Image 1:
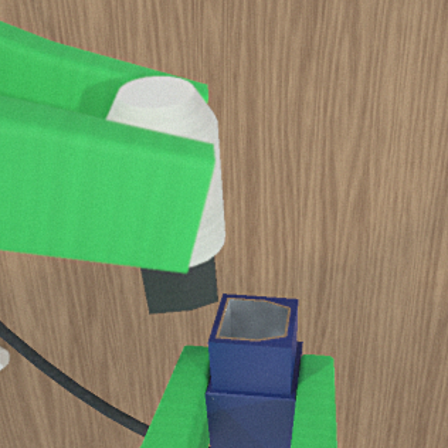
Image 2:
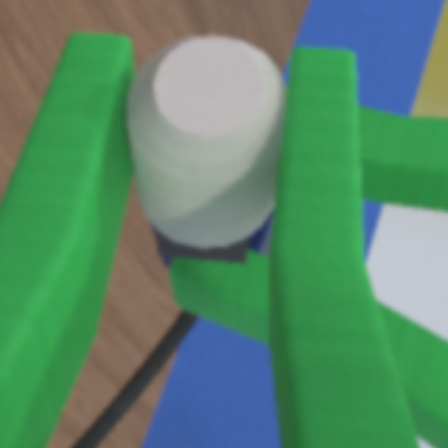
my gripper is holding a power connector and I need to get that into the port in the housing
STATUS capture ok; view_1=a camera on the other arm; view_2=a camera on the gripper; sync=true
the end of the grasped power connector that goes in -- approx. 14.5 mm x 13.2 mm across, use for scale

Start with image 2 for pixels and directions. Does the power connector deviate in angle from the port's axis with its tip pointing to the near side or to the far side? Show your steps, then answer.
If it were straight, the power connector would be seen about 20° from end-on
It's seen about 19° from end-on
Its rear end leans 20 - 19 = 1° to the near side, so its tip points to the far side
=> Far side

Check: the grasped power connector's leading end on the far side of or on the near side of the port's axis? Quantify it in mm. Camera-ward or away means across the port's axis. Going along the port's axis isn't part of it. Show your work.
Image 2: tip at [208, 213], port at [219, 144]
Image 1: tip at [184, 291], port at [255, 319]
Let g be the gap along the axis, d the offset away from image 2's camera, and s the offset to the right in image 2
s ≈ -3.7 mm
In image 2 it looks -9.8 mm out along the axis: 0.39 g + 0.92 d + 0.02 s = -9.8
In image 1 it looks 6.8 mm out along the axis: 0.75 g + 0.23 d - 0.61 s = 6.8
Solving: g = 10.7 mm, d = -15.1 mm
=> 15.1 mm to the near side

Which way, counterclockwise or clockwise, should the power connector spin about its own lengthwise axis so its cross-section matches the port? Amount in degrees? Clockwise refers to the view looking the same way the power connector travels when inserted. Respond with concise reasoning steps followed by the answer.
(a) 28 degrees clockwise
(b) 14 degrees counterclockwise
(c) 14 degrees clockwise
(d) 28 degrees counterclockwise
Across its tip, its midline runs from [164, 209] to [251, 217]
Matched to the port, that would run from [167, 198] to [248, 227]
So it's rolled about 14° counterclockwise
=> c

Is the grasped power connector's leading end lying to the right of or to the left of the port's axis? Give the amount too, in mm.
3.7 mm left

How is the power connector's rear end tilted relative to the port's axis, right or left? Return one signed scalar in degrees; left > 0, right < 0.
-4
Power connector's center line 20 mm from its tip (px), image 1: [173, 216]
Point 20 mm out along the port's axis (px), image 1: [253, 249]
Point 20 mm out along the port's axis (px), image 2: [212, 92]
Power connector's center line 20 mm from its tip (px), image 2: [208, 165]
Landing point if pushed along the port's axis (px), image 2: [212, 236]
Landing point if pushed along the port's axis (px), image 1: [188, 327]

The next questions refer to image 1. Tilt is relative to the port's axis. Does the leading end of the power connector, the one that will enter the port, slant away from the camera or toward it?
away

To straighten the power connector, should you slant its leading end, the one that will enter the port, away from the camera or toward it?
toward

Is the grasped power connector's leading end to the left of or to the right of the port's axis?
Left
